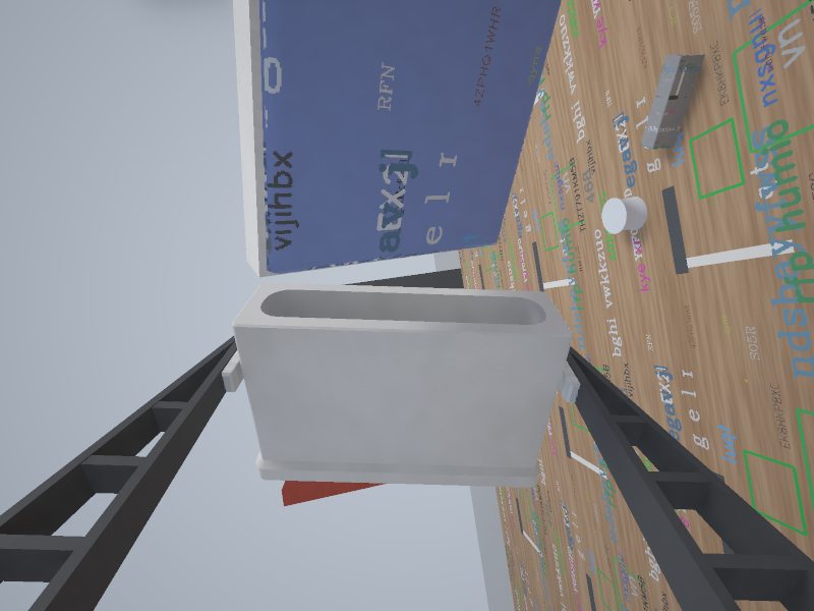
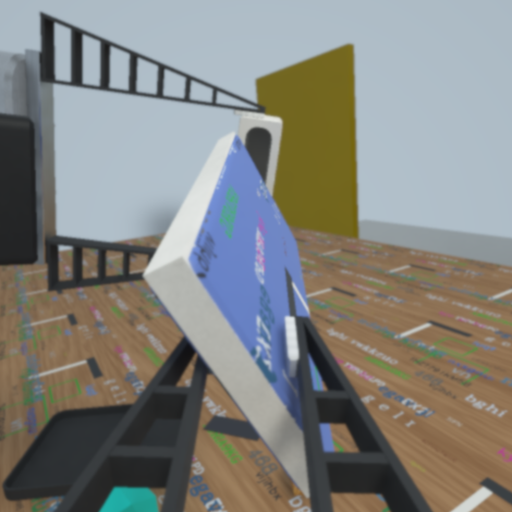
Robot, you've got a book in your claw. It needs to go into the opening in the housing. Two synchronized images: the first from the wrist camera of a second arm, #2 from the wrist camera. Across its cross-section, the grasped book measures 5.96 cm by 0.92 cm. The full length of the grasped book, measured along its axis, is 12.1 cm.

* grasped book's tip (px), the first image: [394, 251]
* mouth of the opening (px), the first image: [404, 306]
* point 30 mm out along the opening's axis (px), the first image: [408, 165]
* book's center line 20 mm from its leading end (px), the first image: [408, 154]
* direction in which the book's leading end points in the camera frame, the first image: [-0.14, 0.87, 0.47]
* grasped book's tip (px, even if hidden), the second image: [260, 196]
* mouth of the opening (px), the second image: [251, 195]
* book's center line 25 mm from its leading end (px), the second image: [259, 215]
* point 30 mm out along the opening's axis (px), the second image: [249, 209]
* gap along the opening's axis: 11.4 mm
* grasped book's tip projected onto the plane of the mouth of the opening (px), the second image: [260, 192]
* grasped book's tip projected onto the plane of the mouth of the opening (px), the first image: [393, 297]
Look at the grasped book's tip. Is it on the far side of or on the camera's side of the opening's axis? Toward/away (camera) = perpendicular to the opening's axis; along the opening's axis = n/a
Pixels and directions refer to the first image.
far side
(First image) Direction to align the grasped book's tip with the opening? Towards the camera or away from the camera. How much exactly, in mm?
4.0 mm towards
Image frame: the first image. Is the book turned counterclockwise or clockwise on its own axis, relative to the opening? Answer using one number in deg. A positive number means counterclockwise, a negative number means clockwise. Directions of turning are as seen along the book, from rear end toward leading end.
36
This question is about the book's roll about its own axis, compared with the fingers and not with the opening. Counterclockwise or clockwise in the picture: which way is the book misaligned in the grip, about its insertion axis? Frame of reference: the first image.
counterclockwise
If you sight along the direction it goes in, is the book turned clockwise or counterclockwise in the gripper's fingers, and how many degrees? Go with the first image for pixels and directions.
Counterclockwise, 30 degrees
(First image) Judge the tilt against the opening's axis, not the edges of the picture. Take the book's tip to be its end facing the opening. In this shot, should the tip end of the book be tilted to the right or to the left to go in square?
It should be tilted to the right.
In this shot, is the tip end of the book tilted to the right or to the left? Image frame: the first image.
It's tilted to the left.
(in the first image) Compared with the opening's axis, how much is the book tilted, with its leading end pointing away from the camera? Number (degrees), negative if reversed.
-1
